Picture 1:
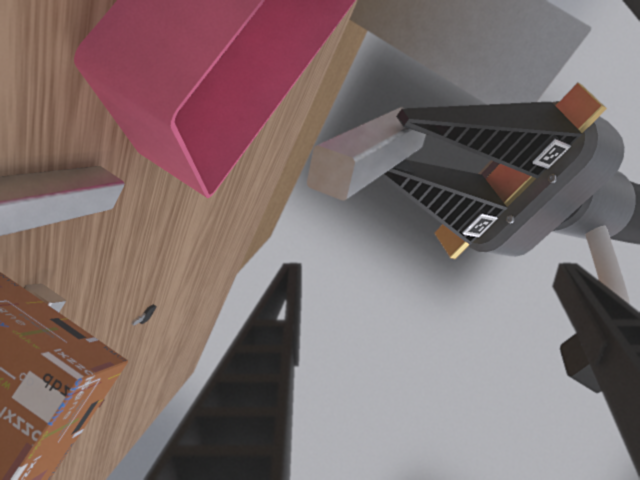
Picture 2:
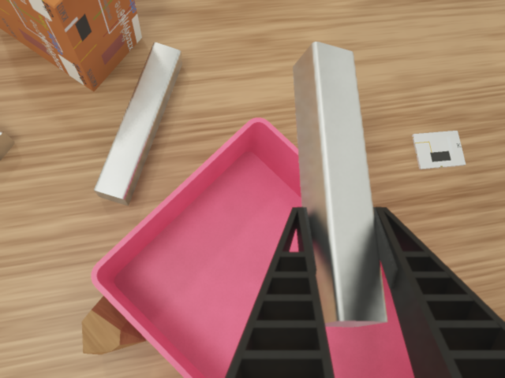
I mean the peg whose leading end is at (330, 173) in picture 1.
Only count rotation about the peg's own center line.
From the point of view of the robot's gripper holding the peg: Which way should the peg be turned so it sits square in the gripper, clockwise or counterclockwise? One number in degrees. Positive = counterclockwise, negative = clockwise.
23
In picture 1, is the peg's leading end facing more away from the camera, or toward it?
toward
